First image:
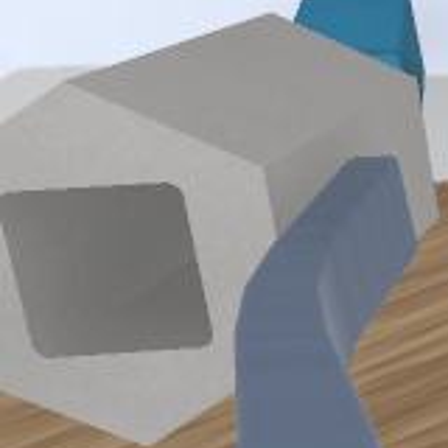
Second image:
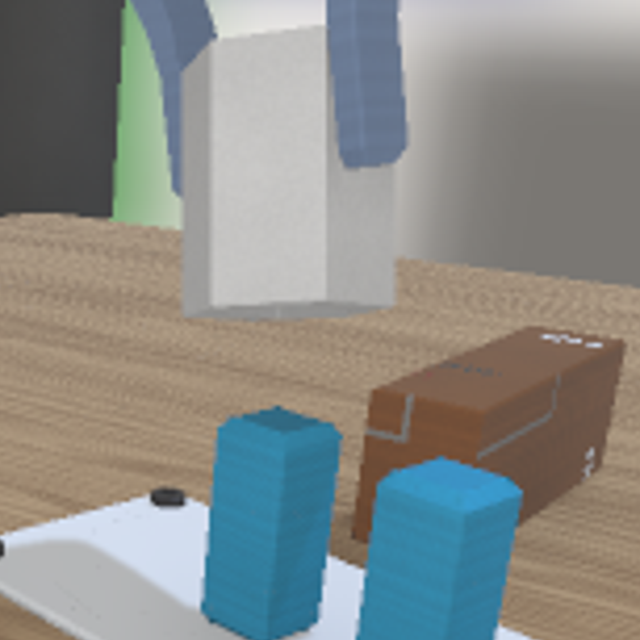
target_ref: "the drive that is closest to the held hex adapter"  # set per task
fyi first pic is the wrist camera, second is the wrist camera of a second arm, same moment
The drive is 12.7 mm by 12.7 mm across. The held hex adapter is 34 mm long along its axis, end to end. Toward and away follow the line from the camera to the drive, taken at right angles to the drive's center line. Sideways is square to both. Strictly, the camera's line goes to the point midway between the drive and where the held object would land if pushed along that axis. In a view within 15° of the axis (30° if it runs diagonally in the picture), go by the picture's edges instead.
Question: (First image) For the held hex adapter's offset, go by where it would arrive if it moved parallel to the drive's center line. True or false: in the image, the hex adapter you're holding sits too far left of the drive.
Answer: True
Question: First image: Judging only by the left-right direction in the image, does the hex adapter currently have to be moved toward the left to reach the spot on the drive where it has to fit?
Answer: No
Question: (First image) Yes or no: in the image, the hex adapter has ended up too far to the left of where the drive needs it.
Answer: Yes
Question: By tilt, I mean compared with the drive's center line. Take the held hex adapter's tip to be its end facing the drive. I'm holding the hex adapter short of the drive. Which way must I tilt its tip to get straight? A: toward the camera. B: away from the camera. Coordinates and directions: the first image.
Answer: A
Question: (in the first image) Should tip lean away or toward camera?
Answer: toward
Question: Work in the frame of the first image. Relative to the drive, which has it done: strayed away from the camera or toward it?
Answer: toward
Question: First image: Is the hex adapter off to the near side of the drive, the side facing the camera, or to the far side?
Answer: near
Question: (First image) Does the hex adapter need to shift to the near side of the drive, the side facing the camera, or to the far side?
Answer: far
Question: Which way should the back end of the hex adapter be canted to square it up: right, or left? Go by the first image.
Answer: It should be canted right.
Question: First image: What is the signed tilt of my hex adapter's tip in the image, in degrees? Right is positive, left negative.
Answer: 17°
